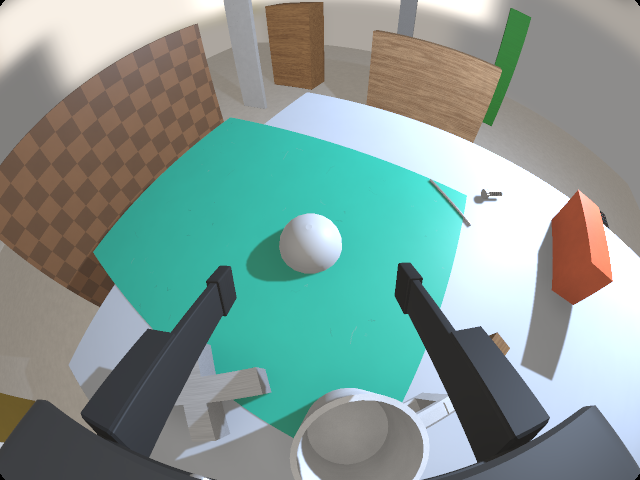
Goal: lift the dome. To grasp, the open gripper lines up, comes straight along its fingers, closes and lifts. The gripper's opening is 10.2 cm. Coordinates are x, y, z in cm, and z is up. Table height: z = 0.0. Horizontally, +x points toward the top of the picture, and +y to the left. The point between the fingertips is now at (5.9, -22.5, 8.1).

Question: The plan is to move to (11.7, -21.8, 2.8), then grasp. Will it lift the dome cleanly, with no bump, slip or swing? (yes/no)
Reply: no

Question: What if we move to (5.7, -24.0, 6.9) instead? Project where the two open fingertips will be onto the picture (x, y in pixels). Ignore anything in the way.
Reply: (260, 292) and (412, 288)

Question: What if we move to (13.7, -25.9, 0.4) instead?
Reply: (301, 241) and (398, 239)

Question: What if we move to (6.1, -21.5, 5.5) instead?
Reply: (232, 293) and (372, 292)

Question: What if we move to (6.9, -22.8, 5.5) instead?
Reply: (251, 283) and (389, 280)

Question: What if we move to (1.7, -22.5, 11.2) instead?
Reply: (202, 338) and (423, 337)

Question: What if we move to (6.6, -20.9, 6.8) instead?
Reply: (221, 279) and (368, 278)

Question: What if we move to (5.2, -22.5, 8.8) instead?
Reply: (228, 288) and (400, 286)

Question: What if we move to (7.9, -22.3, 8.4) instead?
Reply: (235, 251) and (390, 249)
